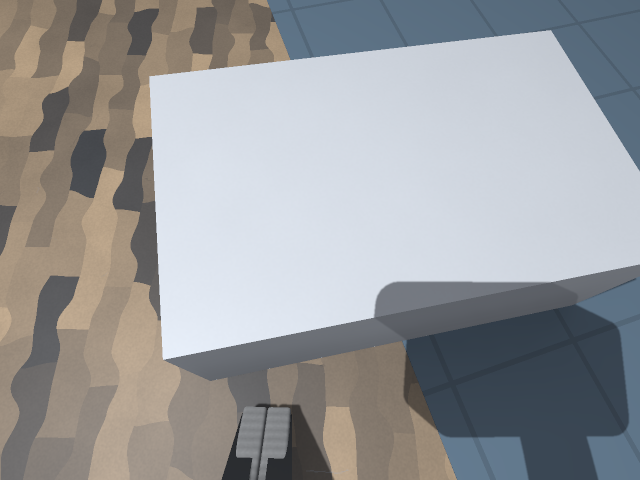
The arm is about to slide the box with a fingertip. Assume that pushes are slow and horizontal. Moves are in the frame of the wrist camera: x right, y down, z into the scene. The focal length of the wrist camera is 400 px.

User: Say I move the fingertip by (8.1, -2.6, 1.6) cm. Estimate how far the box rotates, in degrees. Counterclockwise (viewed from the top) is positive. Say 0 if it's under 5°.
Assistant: 0
